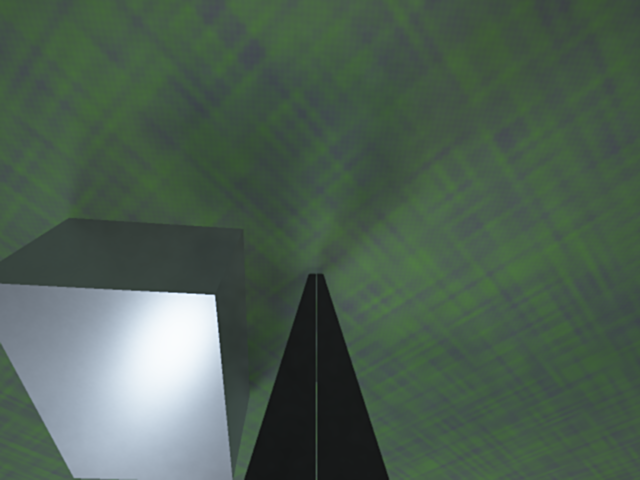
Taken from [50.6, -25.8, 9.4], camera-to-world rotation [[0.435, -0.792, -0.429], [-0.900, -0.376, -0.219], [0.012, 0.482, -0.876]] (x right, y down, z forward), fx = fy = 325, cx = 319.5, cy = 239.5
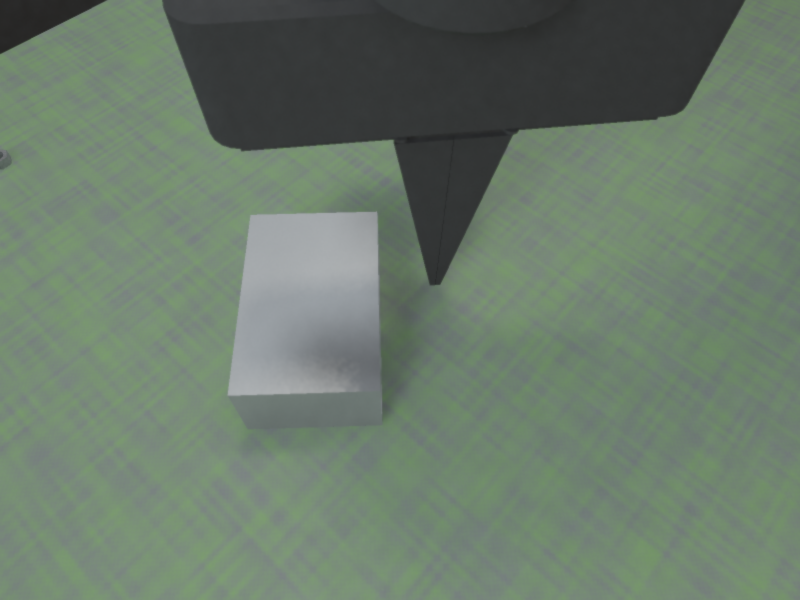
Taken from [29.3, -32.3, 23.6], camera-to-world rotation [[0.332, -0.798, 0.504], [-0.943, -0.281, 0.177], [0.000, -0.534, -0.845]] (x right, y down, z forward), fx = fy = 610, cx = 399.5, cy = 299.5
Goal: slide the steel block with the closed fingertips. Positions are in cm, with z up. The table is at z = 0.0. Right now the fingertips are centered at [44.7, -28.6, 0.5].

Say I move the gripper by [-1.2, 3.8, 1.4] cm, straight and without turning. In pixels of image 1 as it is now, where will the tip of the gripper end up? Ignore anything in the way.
[179, 296]

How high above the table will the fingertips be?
1.9 cm

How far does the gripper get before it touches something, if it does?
About 2.0 cm

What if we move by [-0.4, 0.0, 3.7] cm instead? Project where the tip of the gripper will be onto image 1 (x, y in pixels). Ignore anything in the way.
[308, 387]

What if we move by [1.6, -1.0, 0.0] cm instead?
[366, 257]
